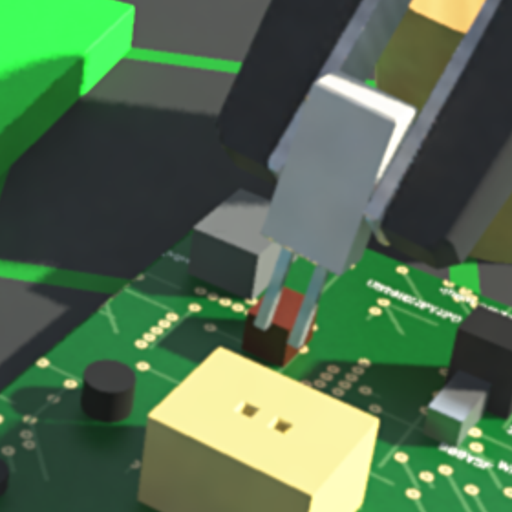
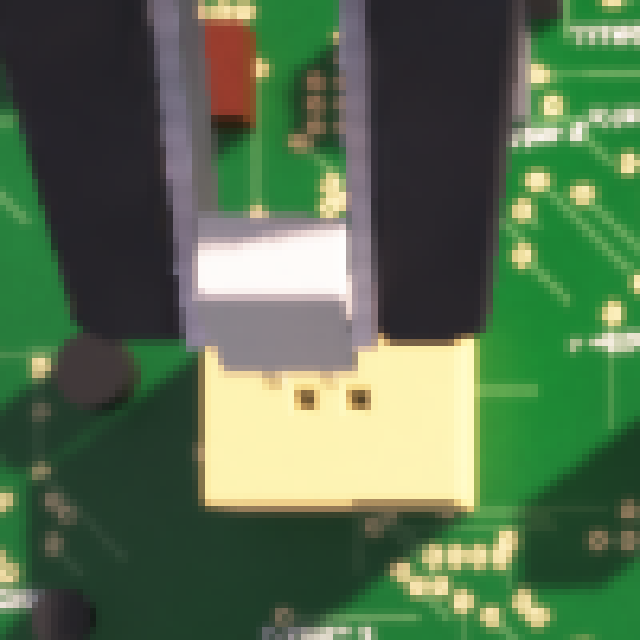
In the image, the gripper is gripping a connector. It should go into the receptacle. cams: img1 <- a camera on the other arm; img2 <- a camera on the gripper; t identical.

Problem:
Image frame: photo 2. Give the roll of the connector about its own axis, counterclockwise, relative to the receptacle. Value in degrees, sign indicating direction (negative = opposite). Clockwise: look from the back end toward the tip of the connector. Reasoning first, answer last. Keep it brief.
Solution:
Across its tip, its midline runs from [267, 381] to [339, 381]
Matched to the receptacle, that would run from [267, 381] to [339, 381]
So it's rolled about 0°
=> 0
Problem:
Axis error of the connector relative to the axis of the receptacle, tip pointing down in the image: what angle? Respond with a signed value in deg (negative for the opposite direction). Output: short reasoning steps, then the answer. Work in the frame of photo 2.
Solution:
Tip at [303, 381]
20 mm back along its center line: [276, 283]
If it were straight, that would be at [234, 337]
The difference has a component of 53.9 px up in the image
At about 18.2 px/mm, that's 53.9 / 18.2 = 3.0 mm
Its back end leans asin(3.0 / 20) = 9° that way, so its tip points down in the image
=> 9
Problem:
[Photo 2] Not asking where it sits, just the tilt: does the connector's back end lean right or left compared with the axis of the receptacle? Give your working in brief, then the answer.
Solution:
Tip at [303, 381]
20 mm back along its center line: [276, 283]
If it were straight, that would be at [234, 337]
The difference has a component of 40.2 px right
At about 17.97 px/mm, that's 40.2 / 17.97 = 2.2 mm
Its back end leans asin(2.2 / 20) = 6° that way, so its tip points left
=> Right
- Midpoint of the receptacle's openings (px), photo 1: [263, 417]
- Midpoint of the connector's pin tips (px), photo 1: [278, 334]
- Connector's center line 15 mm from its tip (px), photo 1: [330, 193]
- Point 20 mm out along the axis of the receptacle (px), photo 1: [293, 238]
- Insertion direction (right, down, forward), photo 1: [-0.05, 0.88, 0.48]
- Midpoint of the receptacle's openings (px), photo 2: [330, 399]
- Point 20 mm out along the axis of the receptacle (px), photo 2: [269, 361]
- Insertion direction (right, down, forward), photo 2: [0.12, 0.04, 0.99]
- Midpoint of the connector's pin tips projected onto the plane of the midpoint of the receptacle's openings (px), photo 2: [330, 398]
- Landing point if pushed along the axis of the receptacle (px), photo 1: [264, 416]
